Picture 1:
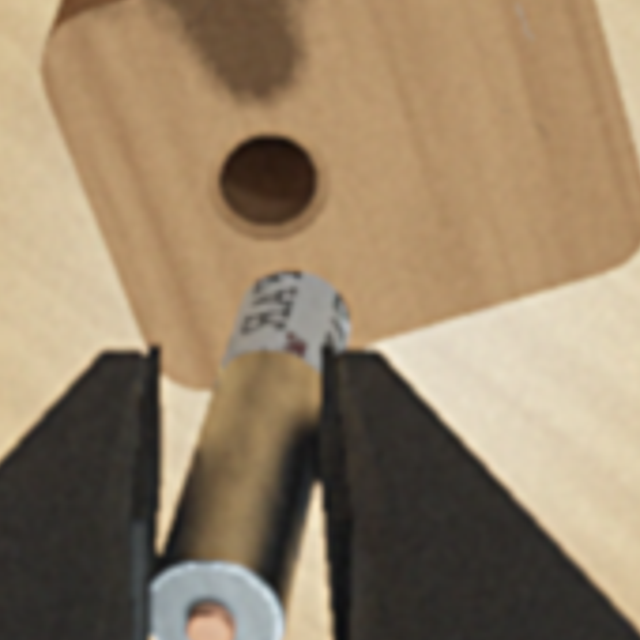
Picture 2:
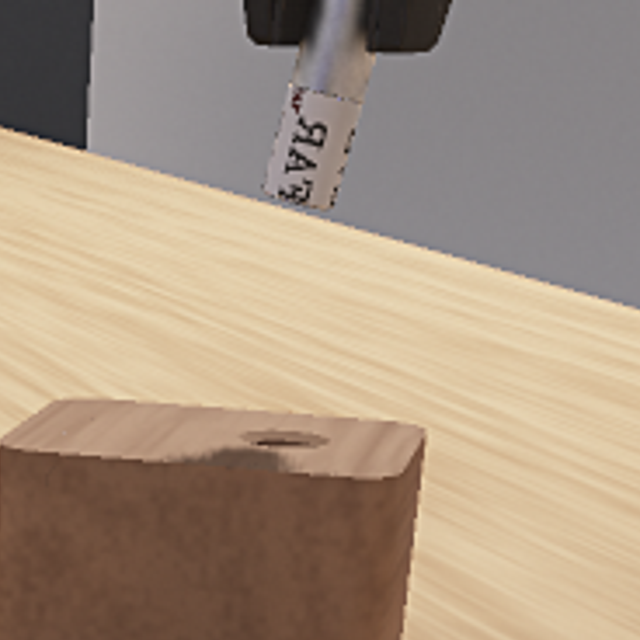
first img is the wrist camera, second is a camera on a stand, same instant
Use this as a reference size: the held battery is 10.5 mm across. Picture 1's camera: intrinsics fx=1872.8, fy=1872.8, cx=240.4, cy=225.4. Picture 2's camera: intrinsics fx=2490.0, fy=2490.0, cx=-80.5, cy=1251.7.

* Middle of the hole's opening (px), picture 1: (268, 184)
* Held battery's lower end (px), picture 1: (295, 318)
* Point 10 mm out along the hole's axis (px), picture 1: (270, 218)
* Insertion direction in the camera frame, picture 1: [0.00, -0.38, 0.93]
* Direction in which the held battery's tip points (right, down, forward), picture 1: [0.16, -0.46, 0.87]
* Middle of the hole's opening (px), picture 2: (284, 438)
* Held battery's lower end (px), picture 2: (297, 201)
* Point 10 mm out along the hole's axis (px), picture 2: (290, 367)
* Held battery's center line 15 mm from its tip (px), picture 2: (327, 88)
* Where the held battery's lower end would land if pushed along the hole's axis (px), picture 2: (275, 436)
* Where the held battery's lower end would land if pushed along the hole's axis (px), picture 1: (287, 193)
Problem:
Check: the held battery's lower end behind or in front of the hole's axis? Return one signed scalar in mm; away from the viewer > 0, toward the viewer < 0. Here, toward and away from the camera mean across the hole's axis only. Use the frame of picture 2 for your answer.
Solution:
+1.8
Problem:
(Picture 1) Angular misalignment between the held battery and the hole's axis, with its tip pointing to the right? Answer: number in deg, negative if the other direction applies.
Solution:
+9.6
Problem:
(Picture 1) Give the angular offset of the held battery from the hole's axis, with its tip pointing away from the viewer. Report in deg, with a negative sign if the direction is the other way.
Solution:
-5.0
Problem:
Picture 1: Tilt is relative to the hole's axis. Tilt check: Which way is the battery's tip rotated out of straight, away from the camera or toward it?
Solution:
The tip is rotated 5.0° toward the camera.
